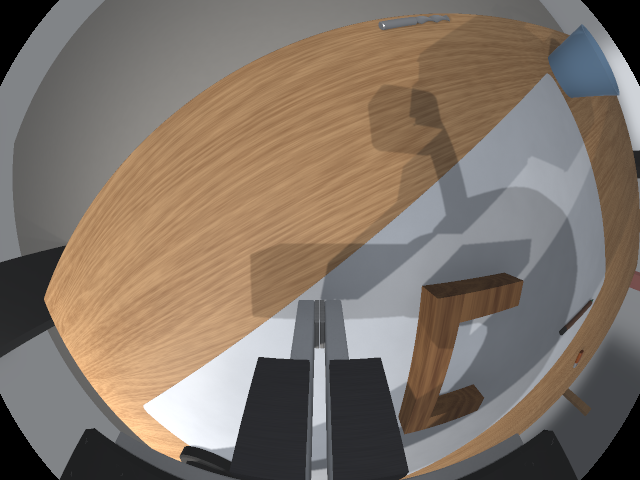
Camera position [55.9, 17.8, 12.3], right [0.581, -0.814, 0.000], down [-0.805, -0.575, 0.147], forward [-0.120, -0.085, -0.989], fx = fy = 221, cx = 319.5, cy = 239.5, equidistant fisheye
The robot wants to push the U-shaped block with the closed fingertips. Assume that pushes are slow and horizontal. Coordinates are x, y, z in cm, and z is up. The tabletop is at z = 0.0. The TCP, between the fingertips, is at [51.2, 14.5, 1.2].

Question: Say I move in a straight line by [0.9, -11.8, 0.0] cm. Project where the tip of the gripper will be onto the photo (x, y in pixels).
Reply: [451, 371]

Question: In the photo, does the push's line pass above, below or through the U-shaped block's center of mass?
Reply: Through it

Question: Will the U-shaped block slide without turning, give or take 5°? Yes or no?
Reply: Yes

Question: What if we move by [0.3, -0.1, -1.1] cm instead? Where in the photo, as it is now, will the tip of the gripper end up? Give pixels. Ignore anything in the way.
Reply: [323, 301]
